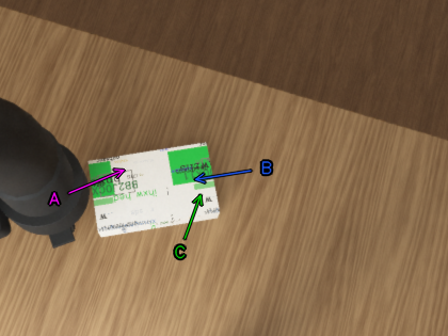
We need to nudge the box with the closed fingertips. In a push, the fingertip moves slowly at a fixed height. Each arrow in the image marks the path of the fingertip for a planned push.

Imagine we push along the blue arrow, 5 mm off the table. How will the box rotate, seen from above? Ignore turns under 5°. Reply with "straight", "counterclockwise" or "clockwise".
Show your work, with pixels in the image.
The push goes from (250, 170) to (195, 179).
In the image, it goes mostly left.
The center of mass is at (153, 189).
The push's line passes through the center of mass.
Pushing left, through the center of mass, slides it with almost no turn.
Answer: straight
